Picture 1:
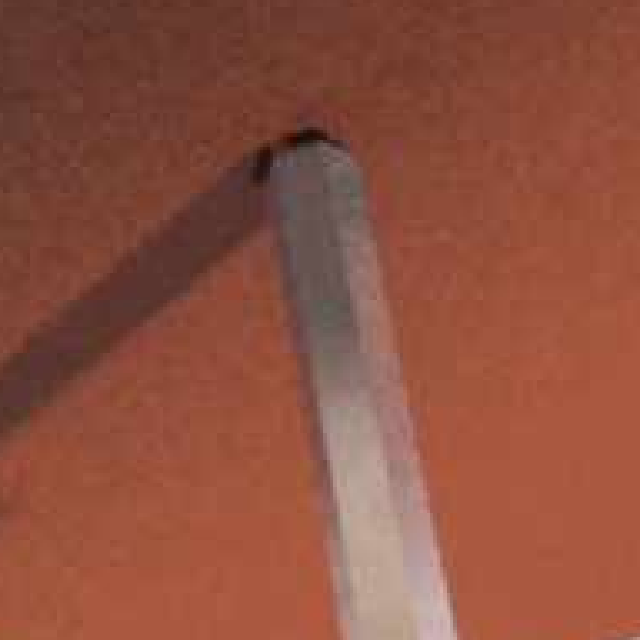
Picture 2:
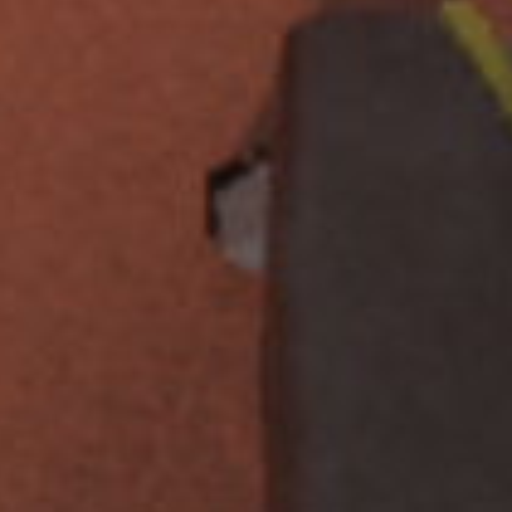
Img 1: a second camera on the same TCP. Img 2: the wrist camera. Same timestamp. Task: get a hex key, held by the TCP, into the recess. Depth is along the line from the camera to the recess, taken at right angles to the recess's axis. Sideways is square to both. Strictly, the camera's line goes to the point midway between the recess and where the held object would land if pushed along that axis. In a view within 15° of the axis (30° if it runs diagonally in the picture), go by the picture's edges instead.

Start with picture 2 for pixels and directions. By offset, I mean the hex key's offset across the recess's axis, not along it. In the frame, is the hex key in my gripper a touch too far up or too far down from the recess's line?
down

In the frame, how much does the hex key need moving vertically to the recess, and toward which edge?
1 mm, toward the top edge

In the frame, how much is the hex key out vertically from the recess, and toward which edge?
1 mm, toward the bottom edge
